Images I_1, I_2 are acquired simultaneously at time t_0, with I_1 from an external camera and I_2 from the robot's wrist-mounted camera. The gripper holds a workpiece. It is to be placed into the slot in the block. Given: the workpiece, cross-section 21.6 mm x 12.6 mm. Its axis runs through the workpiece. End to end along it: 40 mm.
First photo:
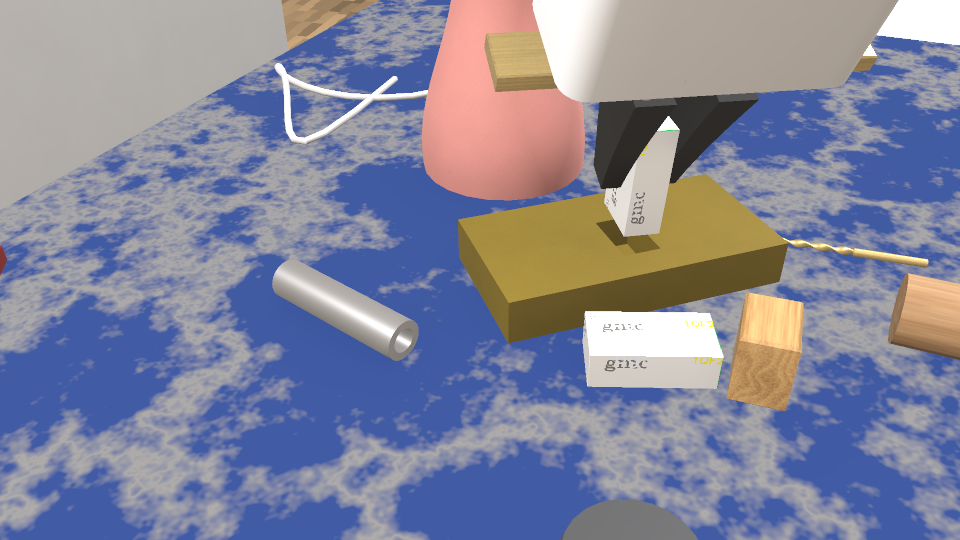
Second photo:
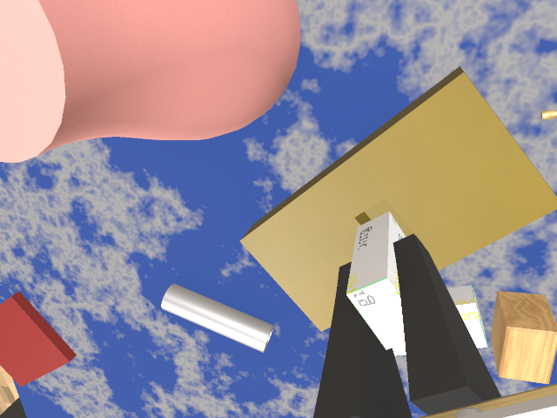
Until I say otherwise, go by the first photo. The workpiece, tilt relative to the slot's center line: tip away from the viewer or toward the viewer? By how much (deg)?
2° away
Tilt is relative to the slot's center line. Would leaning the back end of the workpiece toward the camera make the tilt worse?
Yes
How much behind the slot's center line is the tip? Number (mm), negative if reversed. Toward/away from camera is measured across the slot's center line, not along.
-0.8
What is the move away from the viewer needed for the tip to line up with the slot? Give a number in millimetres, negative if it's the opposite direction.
0.8
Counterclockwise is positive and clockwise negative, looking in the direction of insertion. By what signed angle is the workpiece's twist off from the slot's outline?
-7°
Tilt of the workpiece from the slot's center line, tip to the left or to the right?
Left
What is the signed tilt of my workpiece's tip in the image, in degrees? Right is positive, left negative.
-3°
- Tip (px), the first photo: (630, 217)
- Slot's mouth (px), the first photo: (627, 235)
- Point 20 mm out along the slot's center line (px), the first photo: (632, 185)
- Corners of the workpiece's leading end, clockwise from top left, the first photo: (604, 202), (637, 199), (659, 233), (623, 237)
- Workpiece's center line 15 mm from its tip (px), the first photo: (637, 180)
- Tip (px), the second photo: (388, 242)
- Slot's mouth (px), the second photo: (388, 231)
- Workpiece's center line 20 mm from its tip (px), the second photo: (387, 274)
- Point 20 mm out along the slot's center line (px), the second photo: (384, 258)
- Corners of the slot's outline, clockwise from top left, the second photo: (354, 217), (384, 197), (423, 244), (392, 262)
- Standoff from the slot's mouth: 7.8 mm
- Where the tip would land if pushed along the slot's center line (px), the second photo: (390, 232)
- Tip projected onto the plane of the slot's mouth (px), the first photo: (628, 236)
